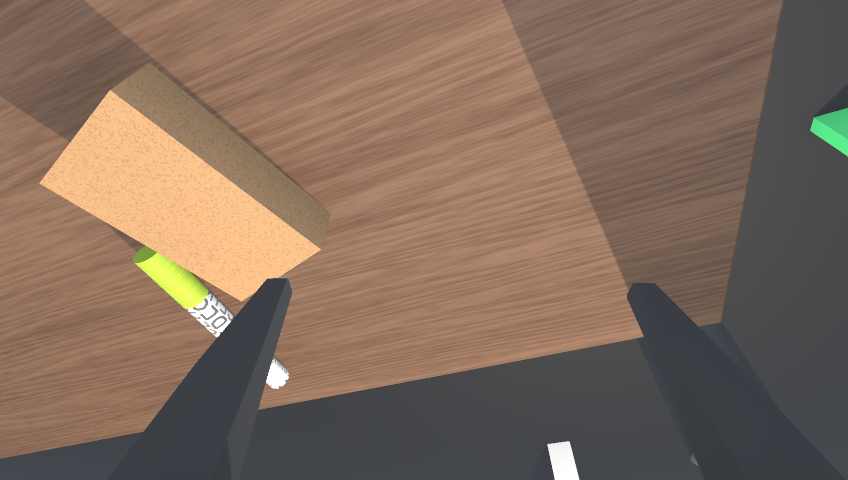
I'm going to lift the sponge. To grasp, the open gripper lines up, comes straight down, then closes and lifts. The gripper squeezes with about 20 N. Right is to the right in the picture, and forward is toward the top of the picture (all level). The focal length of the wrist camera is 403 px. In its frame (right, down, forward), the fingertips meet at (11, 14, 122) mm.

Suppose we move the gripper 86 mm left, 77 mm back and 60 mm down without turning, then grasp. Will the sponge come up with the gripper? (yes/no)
no

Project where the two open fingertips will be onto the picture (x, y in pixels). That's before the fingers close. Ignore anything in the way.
(190, 293) and (381, 296)

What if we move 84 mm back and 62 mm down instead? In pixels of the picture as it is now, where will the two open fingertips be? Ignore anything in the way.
(351, 299) and (536, 302)

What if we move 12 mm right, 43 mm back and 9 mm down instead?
(351, 339) and (613, 342)
